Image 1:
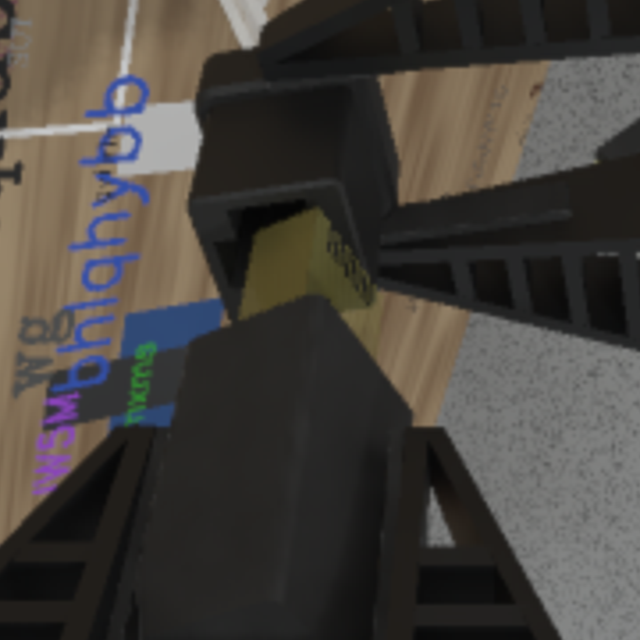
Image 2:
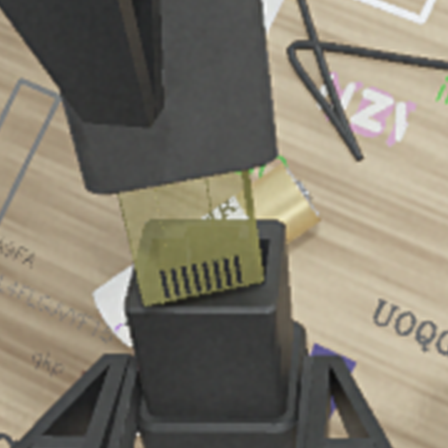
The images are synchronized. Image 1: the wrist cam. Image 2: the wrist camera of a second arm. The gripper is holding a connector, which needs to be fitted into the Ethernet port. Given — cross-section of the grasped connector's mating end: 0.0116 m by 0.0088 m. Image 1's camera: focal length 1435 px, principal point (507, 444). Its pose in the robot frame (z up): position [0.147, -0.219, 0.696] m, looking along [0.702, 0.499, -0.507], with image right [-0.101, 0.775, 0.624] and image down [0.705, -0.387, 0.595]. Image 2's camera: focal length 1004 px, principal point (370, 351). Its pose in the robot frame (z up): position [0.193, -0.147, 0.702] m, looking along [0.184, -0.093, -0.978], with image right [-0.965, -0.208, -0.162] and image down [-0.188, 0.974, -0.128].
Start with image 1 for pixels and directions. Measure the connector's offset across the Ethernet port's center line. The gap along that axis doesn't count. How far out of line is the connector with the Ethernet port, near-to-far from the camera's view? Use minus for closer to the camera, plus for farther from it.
-1.1 mm
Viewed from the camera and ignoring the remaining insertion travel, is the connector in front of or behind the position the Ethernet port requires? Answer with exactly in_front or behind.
in_front
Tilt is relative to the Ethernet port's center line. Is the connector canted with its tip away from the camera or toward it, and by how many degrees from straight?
Tip toward the camera, 2°
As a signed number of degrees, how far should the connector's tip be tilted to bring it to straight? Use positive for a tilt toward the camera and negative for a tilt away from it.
-2°
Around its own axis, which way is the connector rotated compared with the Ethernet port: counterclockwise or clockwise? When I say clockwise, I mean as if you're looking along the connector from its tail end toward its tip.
Counterclockwise
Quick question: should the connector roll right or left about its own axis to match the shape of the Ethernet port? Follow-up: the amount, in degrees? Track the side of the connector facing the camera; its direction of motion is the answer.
Right, 17°
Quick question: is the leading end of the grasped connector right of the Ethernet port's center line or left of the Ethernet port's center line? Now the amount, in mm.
Right, 3.5 mm
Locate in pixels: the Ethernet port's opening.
(283, 258)
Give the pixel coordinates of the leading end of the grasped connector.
(320, 263)
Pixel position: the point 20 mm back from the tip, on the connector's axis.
(298, 419)
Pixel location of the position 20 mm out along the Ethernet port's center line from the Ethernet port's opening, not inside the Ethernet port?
(261, 406)
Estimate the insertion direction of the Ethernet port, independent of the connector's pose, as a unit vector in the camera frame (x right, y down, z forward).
[-0.02, -0.71, 0.71]
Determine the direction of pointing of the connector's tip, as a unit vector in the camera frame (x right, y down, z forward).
[0.00, -0.73, 0.69]
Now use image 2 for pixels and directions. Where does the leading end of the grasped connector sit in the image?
(199, 274)
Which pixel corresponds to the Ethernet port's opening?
(207, 260)
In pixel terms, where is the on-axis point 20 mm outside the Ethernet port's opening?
(180, 87)
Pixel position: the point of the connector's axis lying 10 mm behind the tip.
(183, 189)
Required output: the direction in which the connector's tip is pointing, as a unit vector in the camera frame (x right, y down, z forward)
[0.02, 0.72, 0.70]
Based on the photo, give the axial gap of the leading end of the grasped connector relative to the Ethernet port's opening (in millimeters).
1.4 mm
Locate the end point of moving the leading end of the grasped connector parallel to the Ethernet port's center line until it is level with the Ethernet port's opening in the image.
(201, 284)
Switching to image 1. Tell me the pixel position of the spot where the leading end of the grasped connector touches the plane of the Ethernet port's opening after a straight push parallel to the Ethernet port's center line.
(322, 254)
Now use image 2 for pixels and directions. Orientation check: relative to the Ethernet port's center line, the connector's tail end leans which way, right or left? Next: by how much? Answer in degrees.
Left, 1°
